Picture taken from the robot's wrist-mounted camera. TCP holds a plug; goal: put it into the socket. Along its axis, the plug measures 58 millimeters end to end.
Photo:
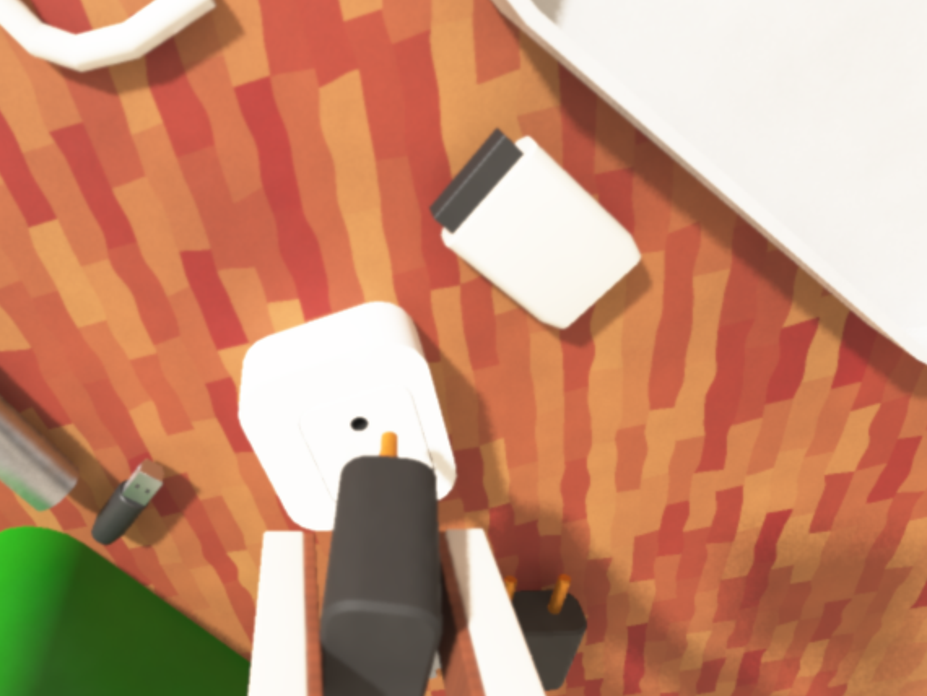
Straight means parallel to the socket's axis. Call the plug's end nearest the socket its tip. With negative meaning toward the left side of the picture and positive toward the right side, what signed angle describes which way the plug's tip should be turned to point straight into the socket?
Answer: -8.8°
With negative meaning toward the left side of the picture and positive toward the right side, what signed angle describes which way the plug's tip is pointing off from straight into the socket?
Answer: +8.8°
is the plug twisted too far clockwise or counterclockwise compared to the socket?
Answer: clockwise
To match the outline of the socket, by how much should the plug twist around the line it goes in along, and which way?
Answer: Anticlockwise, 20.0°.
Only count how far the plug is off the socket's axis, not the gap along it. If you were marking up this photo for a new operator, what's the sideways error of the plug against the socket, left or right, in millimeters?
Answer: Right, 3.7 mm
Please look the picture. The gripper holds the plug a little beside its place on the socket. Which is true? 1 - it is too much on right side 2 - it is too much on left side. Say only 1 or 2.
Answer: 1
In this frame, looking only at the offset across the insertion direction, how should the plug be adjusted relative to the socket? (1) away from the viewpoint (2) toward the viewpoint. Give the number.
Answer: 1
